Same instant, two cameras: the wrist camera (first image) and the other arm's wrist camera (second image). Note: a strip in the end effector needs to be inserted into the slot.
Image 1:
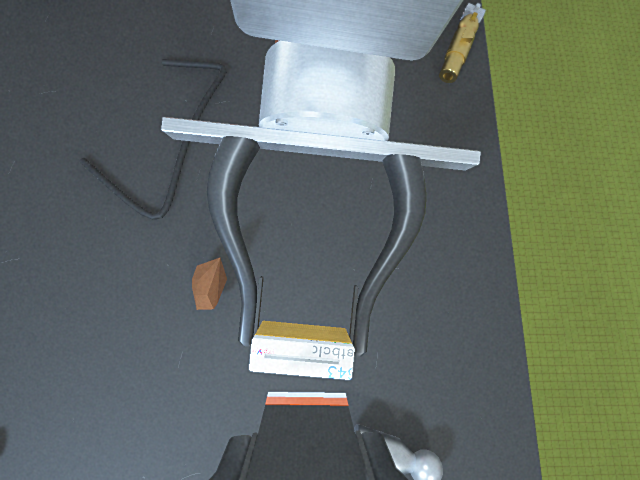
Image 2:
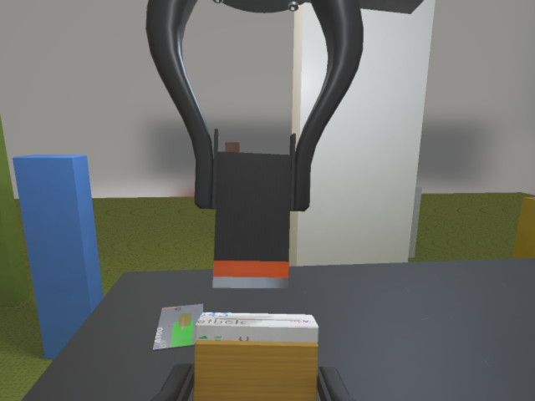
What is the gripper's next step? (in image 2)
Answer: Roll the strip 4 deg clockwise, as seen from its back end. Shift the strip 2.7 mm right and 9.9 mm to the near side. Then guide it straight in.

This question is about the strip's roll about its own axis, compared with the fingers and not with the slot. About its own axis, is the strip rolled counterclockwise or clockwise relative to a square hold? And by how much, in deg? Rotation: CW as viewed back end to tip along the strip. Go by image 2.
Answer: Clockwise, 2 deg

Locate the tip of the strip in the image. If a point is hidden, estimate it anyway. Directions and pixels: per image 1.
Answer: (306, 393)

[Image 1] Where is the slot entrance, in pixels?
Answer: (302, 359)

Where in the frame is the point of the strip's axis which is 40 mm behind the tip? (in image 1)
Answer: (306, 456)

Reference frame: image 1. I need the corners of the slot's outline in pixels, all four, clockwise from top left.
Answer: (264, 353), (339, 360), (339, 364), (264, 358)

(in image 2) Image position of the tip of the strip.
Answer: (250, 287)

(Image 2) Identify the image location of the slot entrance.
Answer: (257, 318)

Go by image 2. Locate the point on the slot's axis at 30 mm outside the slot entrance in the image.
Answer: (260, 231)

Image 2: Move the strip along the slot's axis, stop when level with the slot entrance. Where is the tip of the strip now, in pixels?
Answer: (250, 310)

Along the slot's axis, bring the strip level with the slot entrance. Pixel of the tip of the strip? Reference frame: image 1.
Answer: (306, 385)
